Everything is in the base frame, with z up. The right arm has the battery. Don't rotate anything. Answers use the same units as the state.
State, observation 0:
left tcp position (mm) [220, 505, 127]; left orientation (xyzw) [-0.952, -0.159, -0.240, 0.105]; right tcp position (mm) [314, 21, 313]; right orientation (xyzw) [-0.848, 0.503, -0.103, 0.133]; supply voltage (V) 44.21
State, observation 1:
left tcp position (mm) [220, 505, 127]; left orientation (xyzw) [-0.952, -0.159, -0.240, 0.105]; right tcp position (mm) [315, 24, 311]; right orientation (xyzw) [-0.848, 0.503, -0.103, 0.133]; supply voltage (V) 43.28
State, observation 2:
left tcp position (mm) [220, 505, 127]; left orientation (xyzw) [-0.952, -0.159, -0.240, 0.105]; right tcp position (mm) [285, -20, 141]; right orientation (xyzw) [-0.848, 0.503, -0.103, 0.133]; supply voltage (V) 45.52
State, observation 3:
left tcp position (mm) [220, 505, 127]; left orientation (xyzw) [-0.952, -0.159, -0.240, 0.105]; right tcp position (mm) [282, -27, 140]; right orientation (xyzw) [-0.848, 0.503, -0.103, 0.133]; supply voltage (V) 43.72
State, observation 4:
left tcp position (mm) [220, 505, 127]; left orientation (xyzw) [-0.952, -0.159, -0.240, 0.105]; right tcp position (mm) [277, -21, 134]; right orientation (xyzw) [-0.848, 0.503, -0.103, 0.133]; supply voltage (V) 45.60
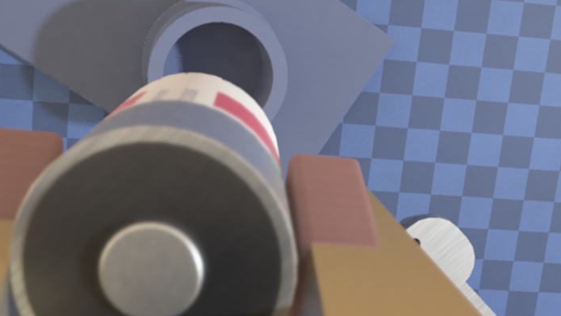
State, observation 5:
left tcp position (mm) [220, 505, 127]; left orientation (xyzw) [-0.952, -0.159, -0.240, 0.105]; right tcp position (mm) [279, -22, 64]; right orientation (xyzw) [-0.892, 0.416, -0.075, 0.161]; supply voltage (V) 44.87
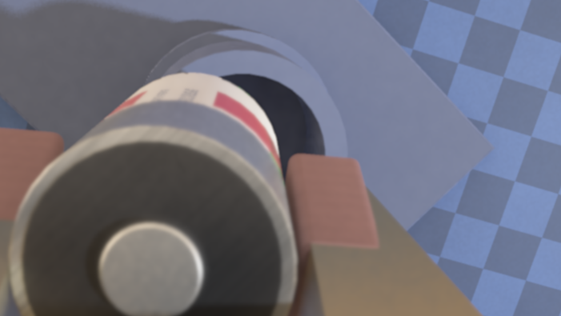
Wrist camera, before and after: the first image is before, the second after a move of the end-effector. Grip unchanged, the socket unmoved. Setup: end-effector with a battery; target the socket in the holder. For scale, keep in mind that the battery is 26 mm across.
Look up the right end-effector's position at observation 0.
[314, 21, 313]
